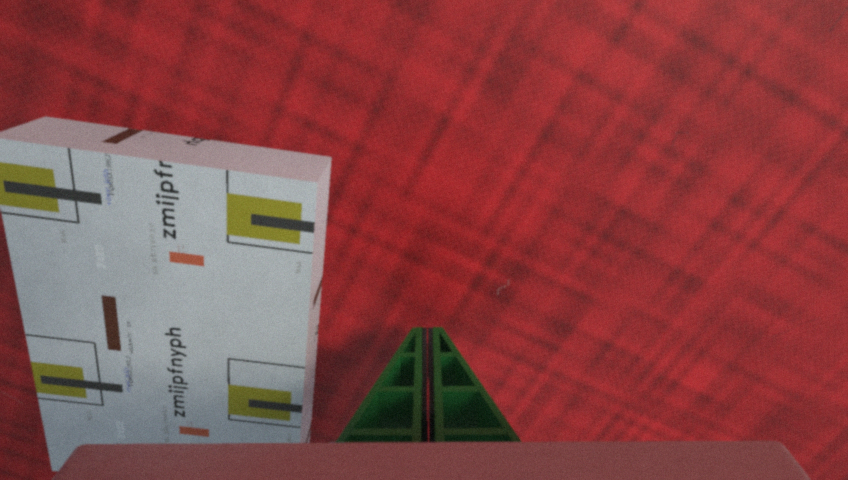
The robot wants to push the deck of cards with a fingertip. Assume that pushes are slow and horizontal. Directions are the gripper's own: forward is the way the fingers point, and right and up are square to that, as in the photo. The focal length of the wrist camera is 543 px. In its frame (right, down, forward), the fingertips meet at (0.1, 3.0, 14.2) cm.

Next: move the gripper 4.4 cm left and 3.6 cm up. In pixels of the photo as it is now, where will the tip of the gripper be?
(236, 229)

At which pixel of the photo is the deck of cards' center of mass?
(182, 324)

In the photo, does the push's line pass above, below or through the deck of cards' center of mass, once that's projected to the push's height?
Above it

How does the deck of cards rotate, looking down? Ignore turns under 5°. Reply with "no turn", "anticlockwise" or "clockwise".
anticlockwise

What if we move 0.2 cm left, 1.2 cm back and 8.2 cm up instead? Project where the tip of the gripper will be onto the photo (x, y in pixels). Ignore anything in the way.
(414, 17)

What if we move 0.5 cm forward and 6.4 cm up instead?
(426, 100)
